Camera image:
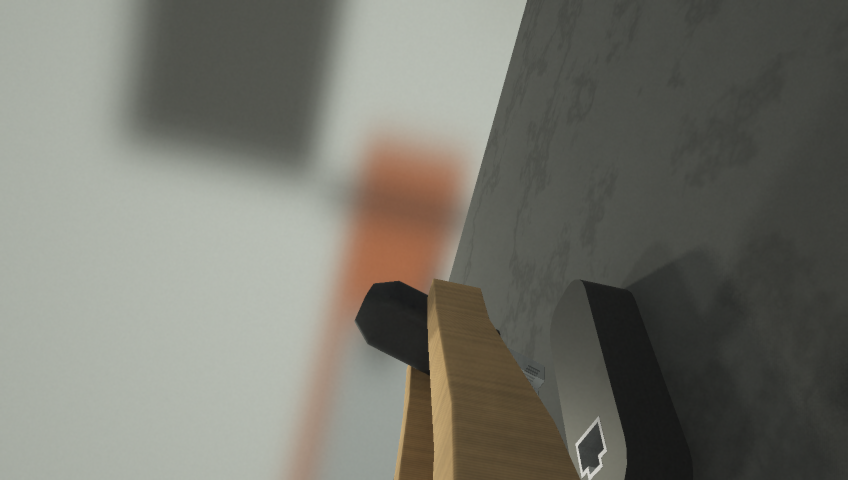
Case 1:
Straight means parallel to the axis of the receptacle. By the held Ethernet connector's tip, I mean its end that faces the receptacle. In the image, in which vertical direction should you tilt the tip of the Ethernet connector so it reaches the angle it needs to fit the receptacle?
Up
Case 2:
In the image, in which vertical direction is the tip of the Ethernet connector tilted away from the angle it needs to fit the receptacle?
Down
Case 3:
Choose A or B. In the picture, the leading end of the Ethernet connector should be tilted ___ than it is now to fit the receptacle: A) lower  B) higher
B
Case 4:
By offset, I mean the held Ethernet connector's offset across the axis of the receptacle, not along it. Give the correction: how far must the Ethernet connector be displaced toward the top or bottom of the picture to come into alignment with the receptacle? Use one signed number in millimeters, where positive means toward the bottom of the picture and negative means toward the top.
+12 mm
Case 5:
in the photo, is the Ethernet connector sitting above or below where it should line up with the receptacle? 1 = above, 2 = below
1
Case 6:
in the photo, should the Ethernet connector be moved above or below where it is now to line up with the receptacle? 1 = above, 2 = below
2
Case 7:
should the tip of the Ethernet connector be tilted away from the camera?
yes
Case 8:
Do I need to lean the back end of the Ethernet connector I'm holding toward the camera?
Yes.
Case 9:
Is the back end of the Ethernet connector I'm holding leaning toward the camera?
No.
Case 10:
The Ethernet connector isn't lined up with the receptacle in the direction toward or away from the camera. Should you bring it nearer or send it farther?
Nearer
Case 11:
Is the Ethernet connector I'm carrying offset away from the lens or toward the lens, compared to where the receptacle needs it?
It's offset away from the lens.
